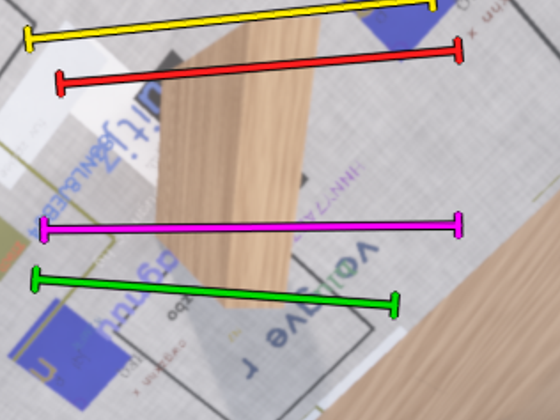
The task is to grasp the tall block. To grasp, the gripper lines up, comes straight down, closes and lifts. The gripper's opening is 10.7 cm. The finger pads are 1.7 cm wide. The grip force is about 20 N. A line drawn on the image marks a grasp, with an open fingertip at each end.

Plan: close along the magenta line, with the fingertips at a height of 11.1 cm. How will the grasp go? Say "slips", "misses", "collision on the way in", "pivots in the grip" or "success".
success
